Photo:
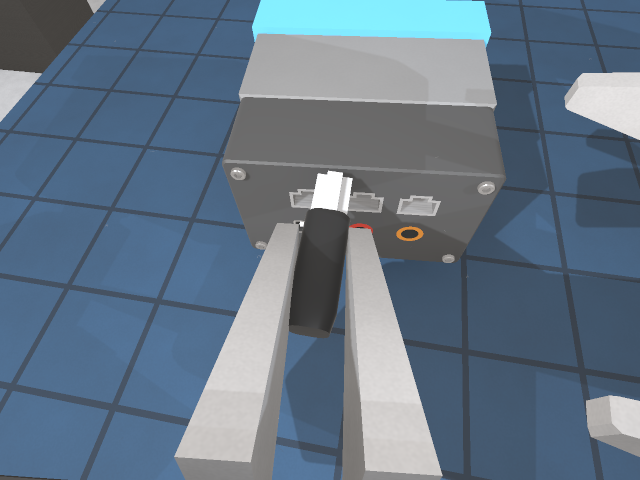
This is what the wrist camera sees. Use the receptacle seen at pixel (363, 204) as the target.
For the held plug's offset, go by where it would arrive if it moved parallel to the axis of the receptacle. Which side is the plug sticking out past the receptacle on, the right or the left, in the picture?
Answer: left
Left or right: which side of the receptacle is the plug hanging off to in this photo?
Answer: left
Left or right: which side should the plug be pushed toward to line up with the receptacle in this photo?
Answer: right
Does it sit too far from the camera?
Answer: No.
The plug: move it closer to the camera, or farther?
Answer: Farther
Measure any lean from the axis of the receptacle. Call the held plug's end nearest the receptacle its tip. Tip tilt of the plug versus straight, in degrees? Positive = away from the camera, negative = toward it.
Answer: -4°
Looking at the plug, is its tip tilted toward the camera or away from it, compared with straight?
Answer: toward
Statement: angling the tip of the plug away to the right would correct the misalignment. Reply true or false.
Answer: false
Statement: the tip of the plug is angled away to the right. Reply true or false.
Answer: true
